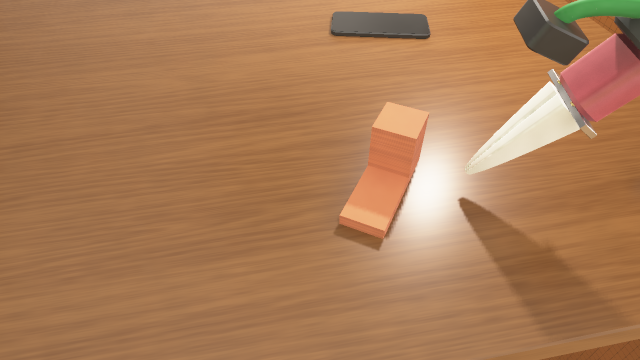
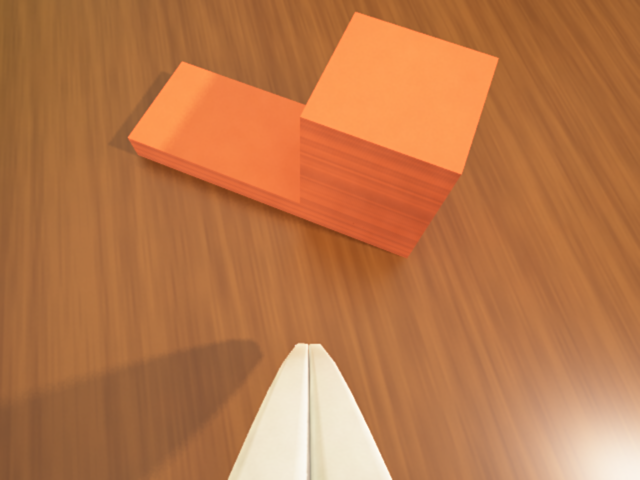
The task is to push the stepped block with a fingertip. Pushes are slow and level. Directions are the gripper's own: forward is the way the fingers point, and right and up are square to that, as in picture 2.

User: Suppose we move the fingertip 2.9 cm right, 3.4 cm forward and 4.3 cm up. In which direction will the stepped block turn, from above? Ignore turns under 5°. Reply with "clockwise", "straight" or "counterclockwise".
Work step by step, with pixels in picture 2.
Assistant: The push goes from (308, 350) to (387, 205).
In picture 2, it goes mostly up.
The center of mass is at (344, 146). Projected to the push's height, it's at (343, 153).
The push's line passes right of the center of mass.
Pushing up, right of the center of mass, turns it counterclockwise.
Answer: counterclockwise
